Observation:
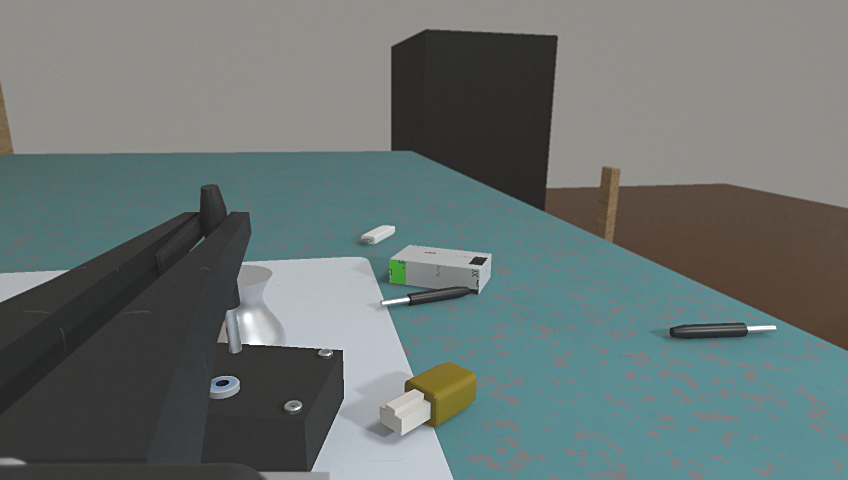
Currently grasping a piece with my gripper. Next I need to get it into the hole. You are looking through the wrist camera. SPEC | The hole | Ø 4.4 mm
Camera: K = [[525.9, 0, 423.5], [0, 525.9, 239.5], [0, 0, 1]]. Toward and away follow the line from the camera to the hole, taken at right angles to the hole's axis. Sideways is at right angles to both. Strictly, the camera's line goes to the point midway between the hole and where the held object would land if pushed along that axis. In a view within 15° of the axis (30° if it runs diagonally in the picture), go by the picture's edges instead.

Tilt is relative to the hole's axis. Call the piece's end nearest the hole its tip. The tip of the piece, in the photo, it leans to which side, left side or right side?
right
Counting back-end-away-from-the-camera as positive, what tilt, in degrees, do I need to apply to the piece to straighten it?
8 degrees
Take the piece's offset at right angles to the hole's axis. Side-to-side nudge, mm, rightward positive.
-5.1 mm
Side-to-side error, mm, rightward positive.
5.1 mm
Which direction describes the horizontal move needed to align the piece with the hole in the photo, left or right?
Left
